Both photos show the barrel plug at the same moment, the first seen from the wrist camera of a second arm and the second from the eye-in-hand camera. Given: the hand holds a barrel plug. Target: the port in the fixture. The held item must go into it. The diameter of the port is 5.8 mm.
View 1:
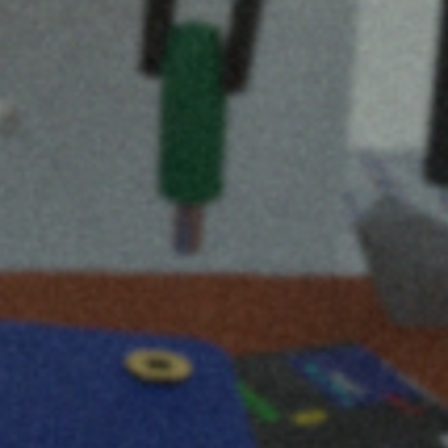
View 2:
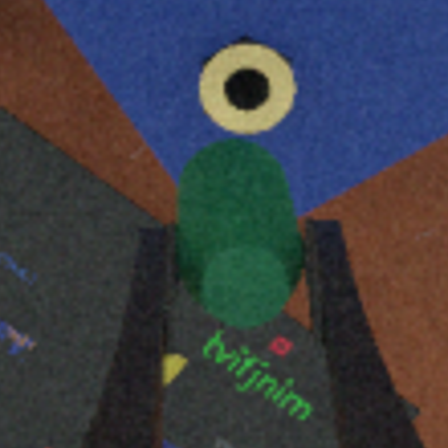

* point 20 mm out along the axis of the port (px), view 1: (172, 262)
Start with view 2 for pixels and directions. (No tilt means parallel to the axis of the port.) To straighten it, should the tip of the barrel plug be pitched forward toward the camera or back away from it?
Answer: The tip should be pitched forward toward the camera.
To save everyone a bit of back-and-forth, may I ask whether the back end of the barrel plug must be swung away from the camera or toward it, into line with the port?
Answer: Away
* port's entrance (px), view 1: (158, 364)
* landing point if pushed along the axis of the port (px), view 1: (170, 368)
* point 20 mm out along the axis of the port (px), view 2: (251, 155)
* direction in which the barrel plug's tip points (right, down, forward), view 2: [-0.08, -0.33, 0.94]
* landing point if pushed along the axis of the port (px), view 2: (226, 87)
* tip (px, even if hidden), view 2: (229, 164)
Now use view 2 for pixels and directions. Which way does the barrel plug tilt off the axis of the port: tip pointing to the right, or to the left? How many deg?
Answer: left, 2°
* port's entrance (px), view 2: (247, 89)
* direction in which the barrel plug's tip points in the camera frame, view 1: [-0.04, 0.86, 0.52]
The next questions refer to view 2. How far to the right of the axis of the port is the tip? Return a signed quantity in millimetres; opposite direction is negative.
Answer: -2.5
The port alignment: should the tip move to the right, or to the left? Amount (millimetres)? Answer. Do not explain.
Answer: right, 2.5 mm
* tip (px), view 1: (186, 251)
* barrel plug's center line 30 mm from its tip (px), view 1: (195, 82)
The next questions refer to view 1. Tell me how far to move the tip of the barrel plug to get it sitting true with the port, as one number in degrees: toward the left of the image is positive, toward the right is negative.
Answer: 5°
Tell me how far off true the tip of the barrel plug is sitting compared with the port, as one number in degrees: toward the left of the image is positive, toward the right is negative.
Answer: -5°
